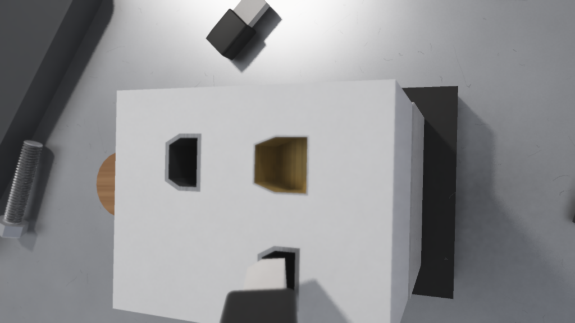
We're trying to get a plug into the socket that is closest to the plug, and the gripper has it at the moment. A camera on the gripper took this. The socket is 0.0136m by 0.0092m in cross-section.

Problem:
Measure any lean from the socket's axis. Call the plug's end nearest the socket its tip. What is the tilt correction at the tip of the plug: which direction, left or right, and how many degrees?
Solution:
Right, 19°
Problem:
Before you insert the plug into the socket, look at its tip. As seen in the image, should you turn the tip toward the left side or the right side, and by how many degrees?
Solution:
The right side, 19 degrees
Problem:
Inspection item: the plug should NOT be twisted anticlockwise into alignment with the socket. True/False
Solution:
True
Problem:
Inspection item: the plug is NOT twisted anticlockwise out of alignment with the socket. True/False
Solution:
False
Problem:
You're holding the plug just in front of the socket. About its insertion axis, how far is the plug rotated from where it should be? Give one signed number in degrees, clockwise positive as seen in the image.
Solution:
-2°
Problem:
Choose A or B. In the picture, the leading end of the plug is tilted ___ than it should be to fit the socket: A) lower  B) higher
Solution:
B
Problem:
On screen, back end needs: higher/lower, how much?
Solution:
Higher, 15°
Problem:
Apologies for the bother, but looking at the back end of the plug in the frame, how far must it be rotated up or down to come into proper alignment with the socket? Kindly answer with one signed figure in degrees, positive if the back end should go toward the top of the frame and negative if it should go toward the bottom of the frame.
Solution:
+15°
